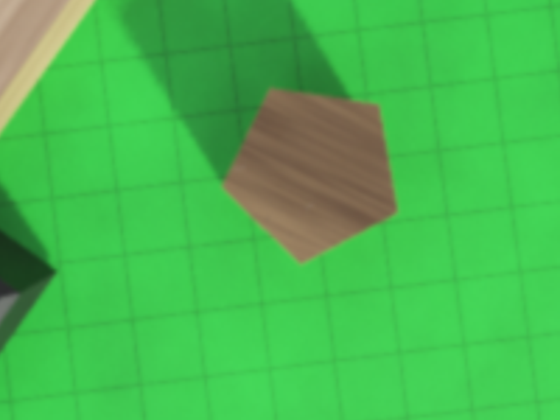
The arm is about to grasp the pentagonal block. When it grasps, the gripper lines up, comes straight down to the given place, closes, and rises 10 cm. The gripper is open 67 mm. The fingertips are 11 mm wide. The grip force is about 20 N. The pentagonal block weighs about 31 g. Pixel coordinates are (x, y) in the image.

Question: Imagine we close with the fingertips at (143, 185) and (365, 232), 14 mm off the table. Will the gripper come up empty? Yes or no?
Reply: Yes
